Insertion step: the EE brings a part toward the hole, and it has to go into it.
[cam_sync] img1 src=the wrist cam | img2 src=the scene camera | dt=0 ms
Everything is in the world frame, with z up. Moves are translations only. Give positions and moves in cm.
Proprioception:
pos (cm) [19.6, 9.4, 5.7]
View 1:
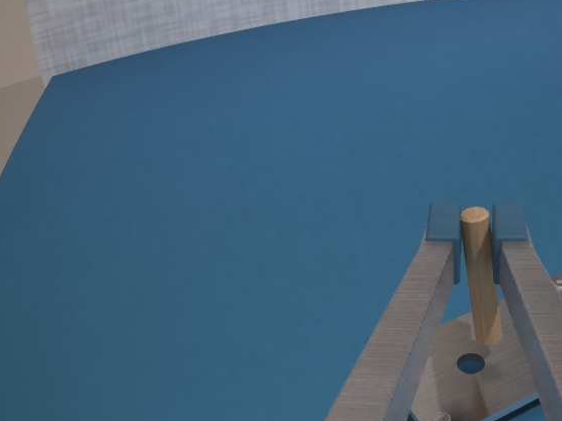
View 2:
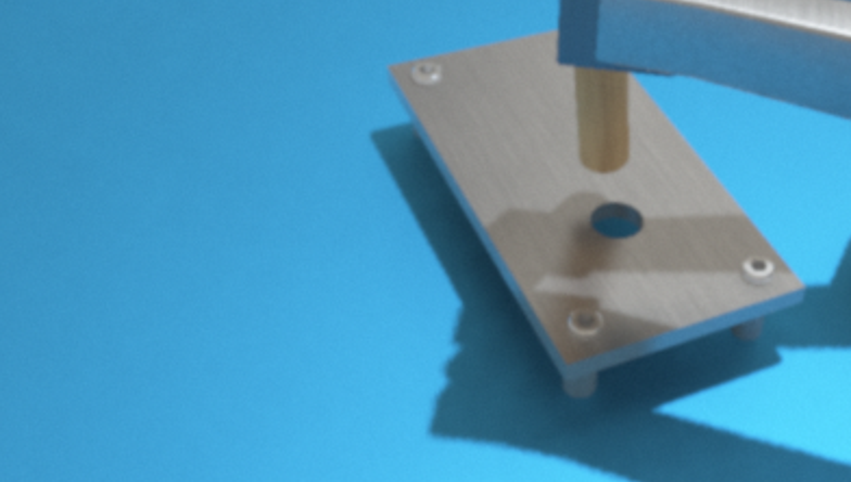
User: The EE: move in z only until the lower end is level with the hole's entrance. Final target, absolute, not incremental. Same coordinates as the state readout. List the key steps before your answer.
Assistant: Now at [19.6, 9.4, 5.7]
Move by [0.0, 0.0, -0.8]
x: 19.6 + 0.0 = 19.6
y: 9.4 + 0.0 = 9.4
z: 5.7 - 0.8 = 4.9
Final answer: [19.6, 9.4, 4.9]
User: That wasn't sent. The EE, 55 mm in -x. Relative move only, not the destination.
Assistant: [-5.5, 0.0, 0.0]
